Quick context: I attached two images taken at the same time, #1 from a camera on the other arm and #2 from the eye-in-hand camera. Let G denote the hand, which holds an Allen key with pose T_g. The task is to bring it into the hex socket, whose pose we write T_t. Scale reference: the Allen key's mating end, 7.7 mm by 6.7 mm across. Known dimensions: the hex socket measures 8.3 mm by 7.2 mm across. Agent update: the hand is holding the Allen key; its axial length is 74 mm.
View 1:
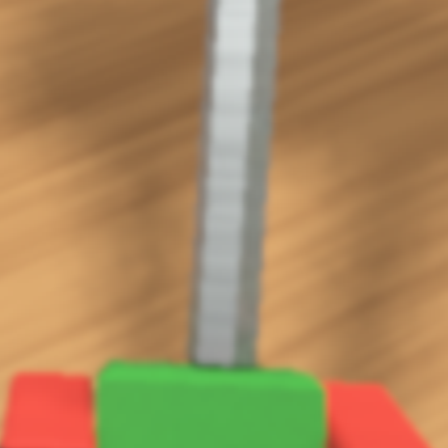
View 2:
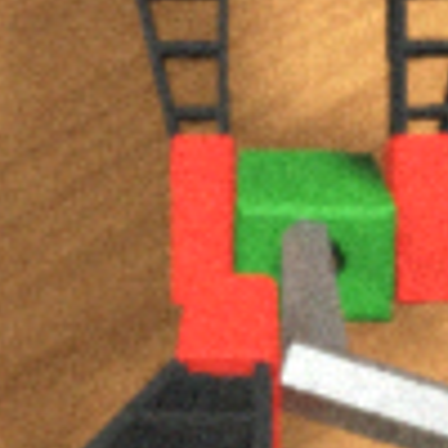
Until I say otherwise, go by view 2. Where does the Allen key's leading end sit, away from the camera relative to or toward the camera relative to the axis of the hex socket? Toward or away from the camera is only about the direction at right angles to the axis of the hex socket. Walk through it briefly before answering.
View 2: tip at (306, 241), hex socket at (320, 262)
View 1: tip at (220, 365), hex socket at (198, 366)
Let g be the gap along the axis, d the offset away from view 2's camera, and s the offset to the right in view 2
s ≈ -1.6 mm
In view 2 it looks -3.3 mm out along the axis: 0.27 g + 0.96 d + 0.01 s = -3.3
In view 1 it looks 0.2 mm out along the axis: 1.0 g + 0.04 d - 0.01 s = 0.2
Solving: g = 0.3 mm, d = -3.5 mm
Answer: Toward
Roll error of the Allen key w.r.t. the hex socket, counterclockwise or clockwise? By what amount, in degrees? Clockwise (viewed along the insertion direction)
Clockwise, 16 degrees
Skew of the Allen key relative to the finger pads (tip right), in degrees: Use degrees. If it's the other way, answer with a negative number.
1
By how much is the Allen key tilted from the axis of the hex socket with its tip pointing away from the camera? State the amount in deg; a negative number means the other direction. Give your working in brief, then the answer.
Tip at (306, 241)
50 mm back along its center line: (314, 328)
If it were straight, that would be at (322, 352)
The difference has a component of 24.2 px toward the camera
At about 8.5 px/mm, that's 24.2 / 8.5 = 2.8 mm
Its rear end leans asin(2.8 / 50) = 3° that way, so its tip points away from the camera
Answer: 3
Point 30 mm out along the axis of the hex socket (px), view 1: (208, 94)
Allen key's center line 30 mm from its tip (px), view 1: (238, 85)
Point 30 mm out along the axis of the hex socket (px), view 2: (331, 324)
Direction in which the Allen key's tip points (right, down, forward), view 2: [0.04, -0.09, 1.00]
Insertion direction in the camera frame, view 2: [0.02, -0.14, 0.99]
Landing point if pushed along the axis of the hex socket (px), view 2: (306, 241)
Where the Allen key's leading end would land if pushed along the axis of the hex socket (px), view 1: (220, 369)
